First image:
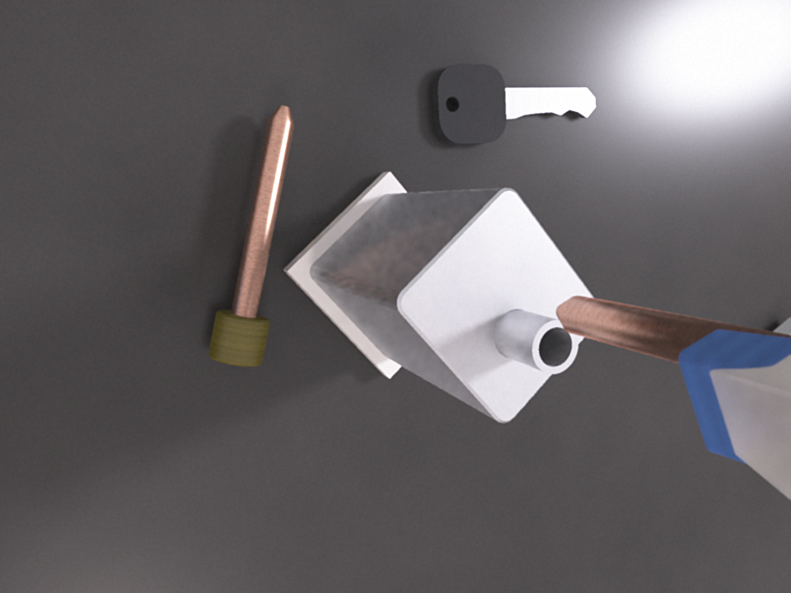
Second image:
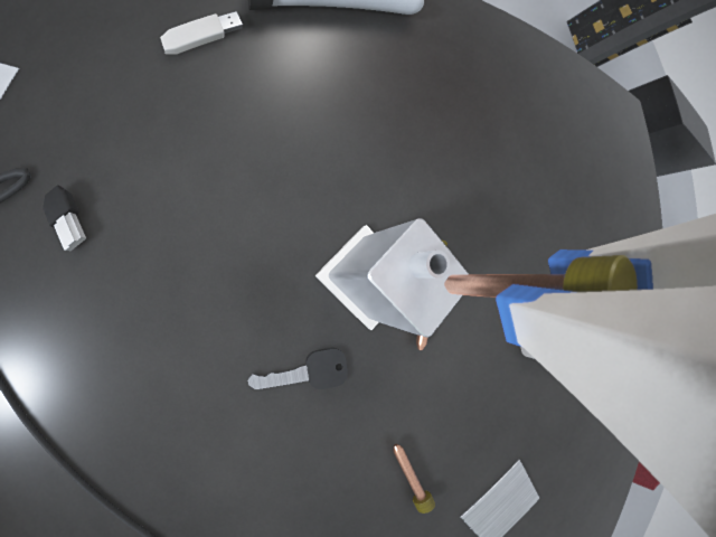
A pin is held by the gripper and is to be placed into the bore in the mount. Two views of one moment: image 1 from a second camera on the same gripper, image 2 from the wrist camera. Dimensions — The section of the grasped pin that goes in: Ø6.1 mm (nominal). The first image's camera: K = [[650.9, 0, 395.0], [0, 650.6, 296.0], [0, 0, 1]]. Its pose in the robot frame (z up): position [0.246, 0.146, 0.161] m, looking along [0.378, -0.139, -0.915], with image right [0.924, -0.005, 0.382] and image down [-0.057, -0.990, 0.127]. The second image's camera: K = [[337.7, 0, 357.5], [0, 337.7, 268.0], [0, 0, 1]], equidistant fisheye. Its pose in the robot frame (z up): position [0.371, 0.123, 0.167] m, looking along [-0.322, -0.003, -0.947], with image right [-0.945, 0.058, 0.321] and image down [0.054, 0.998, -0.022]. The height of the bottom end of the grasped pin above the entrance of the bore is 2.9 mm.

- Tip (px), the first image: [561, 311]
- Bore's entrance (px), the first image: [555, 347]
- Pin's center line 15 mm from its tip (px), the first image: [628, 326]
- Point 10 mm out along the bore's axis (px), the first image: [595, 360]
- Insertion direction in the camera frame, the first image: [-0.38, -0.13, 0.92]
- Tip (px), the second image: [447, 284]
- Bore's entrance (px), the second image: [438, 264]
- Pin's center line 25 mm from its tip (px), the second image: [499, 286]
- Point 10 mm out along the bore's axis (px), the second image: [456, 263]
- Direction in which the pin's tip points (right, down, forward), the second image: [-0.32, 0.02, 0.95]
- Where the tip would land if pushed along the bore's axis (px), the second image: [442, 283]
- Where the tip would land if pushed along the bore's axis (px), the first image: [551, 308]
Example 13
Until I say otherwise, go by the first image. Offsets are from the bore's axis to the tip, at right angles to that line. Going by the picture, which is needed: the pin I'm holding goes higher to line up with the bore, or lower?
lower
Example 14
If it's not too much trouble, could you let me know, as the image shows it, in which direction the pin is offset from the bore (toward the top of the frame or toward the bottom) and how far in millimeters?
Toward the top of the frame, 5.9 mm
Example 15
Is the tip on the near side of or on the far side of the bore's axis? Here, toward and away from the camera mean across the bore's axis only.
Near side
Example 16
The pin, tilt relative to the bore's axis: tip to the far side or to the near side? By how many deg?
0 degrees
